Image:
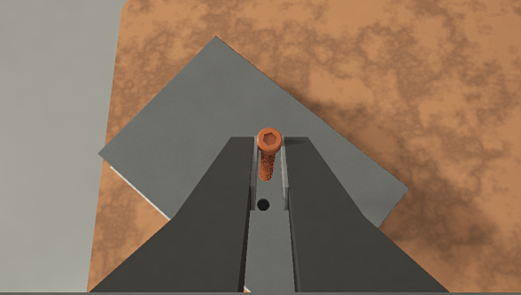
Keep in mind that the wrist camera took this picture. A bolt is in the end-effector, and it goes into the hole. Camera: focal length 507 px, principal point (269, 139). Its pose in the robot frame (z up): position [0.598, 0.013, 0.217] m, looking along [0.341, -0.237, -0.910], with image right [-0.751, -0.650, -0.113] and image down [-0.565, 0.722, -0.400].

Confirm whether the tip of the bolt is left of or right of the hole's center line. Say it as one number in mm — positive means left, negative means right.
-0.7
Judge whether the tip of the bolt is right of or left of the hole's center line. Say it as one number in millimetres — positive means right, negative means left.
0.7
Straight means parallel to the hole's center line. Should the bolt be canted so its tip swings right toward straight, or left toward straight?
Right
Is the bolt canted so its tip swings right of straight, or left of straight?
Left
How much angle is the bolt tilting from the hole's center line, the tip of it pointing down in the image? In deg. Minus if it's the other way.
3
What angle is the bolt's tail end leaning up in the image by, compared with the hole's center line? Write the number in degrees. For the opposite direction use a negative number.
3
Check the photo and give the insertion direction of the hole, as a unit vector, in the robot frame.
[0.16, 0.00, -0.99]
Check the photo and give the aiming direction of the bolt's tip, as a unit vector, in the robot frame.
[0.15, 0.06, -0.99]
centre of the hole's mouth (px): (263, 204)
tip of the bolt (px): (265, 175)
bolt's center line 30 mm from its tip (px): (269, 139)
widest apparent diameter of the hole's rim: 13 px
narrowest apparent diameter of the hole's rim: 13 px
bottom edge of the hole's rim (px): (263, 211)
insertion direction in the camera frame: [-0.01, 0.30, 0.95]
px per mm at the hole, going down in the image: 2.6
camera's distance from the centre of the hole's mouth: 19.8 cm
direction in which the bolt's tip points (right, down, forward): [-0.04, 0.35, 0.94]
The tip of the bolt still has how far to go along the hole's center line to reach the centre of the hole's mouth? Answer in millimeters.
Can't tell exactly from nearly end-on: roughly 37 to 58 mm. A side view would settle it.
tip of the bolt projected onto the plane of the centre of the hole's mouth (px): (265, 203)
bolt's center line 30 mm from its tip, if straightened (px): (266, 145)
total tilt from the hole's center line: 3°
